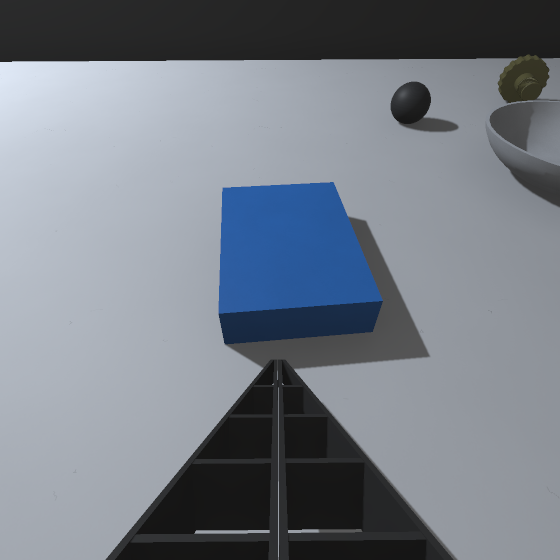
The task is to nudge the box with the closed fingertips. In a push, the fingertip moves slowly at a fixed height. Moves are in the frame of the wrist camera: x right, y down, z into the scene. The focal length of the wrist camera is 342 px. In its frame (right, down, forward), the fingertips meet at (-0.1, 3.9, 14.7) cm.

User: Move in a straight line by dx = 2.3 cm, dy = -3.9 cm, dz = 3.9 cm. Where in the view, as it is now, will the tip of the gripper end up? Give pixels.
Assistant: (321, 279)

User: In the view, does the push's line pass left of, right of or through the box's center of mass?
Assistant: Right of it

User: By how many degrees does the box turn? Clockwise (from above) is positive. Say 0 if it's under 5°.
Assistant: -14

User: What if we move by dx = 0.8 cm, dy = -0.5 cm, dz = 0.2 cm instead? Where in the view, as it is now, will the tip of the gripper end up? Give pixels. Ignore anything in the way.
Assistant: (296, 357)
